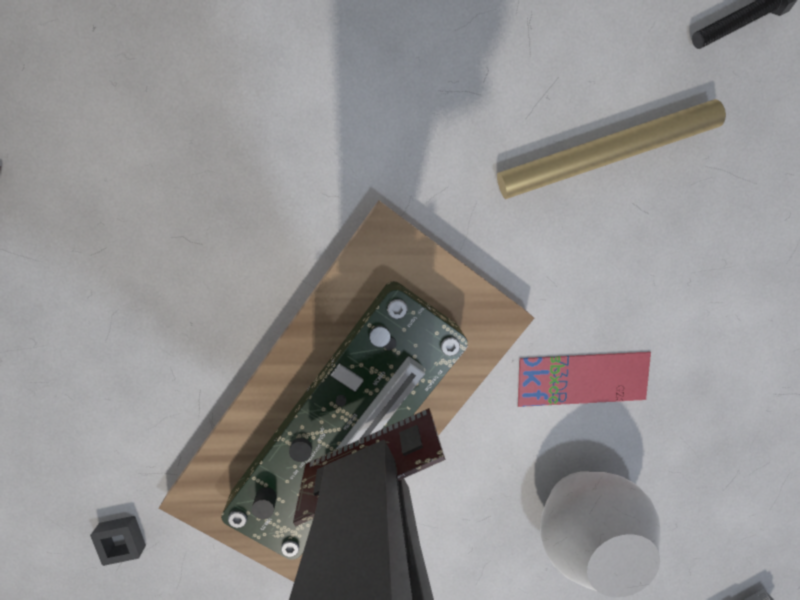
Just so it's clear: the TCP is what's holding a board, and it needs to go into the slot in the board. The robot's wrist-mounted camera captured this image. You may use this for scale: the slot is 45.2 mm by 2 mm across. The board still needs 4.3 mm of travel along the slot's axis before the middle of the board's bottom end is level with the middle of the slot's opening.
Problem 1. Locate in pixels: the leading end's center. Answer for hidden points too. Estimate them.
[367, 437]

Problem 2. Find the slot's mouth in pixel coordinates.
[373, 425]

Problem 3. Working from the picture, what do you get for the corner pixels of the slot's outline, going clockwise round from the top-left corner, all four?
[411, 372], [416, 375], [336, 476], [332, 473]

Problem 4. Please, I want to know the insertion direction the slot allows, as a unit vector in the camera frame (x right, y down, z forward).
[-0.07, -0.25, 0.96]

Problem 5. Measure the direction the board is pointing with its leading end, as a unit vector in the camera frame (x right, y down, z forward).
[-0.06, -0.21, 0.98]

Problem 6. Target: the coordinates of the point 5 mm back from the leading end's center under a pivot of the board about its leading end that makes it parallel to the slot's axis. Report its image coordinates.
[368, 445]

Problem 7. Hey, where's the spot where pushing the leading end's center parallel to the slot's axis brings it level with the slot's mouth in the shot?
[367, 431]

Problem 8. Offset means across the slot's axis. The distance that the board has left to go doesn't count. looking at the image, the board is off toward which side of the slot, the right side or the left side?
the left side

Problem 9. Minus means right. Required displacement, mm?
-2.0 mm

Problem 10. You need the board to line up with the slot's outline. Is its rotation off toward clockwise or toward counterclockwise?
It's off toward clockwise.

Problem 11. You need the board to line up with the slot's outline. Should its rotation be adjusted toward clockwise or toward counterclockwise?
It should be adjusted toward counterclockwise.

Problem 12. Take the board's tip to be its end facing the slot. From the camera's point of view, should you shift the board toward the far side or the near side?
The near side

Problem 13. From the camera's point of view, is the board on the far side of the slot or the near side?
The far side

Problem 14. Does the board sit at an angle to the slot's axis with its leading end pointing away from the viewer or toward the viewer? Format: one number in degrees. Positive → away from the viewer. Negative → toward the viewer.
3

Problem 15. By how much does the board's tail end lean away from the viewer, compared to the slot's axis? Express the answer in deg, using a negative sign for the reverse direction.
-3
